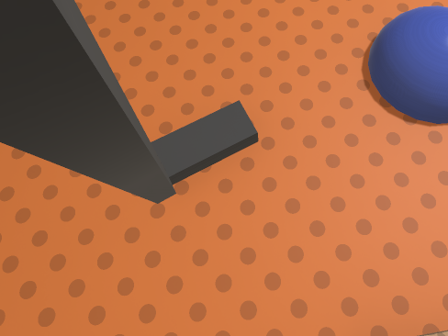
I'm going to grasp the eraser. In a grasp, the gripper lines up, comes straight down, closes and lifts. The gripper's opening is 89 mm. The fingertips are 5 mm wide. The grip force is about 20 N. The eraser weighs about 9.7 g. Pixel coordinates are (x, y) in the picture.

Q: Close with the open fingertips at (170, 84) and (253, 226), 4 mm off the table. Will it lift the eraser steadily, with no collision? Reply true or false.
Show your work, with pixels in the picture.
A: Way in: clear.
The fingers overlap it by 8 mm from their tips.
Width at the pads: 20 mm
Once gripped, the pads press on it head-on.
Weight: about 9.7 g
Center of mass: (203, 143), 1 mm horizontally from the middle of where it's gripped
The pads can hold that.
Answer: true
